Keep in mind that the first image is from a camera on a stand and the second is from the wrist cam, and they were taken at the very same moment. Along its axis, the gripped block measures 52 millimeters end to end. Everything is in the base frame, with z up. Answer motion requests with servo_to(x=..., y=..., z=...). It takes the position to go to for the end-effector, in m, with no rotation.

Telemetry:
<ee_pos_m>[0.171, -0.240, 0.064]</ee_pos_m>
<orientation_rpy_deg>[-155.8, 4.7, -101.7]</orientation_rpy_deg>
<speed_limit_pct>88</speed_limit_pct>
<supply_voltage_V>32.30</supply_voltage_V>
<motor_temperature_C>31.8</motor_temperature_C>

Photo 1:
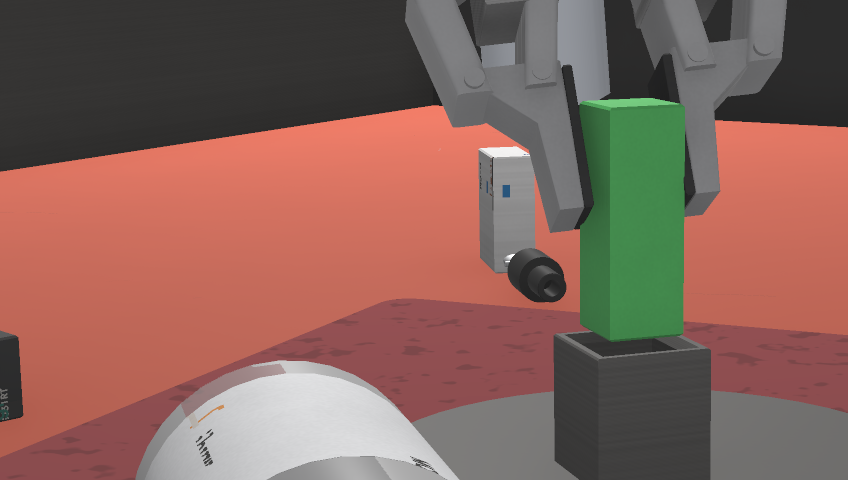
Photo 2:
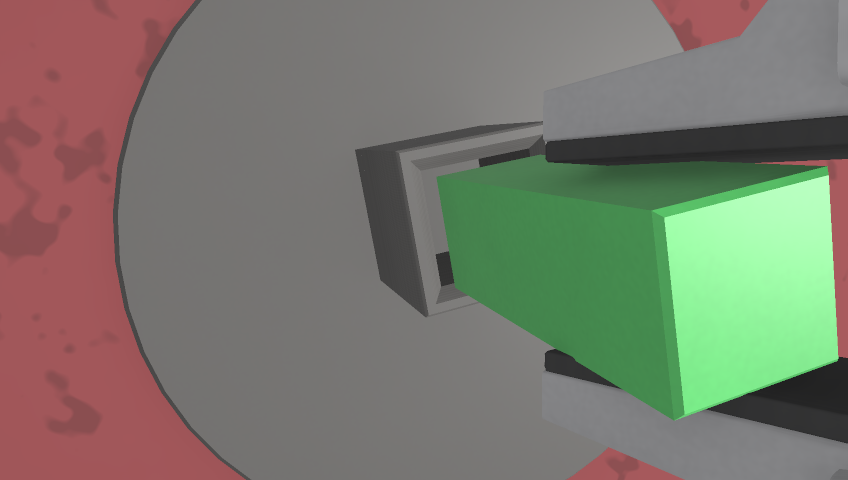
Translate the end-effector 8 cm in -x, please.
servo_to(x=0.091, y=-0.240, z=0.064)
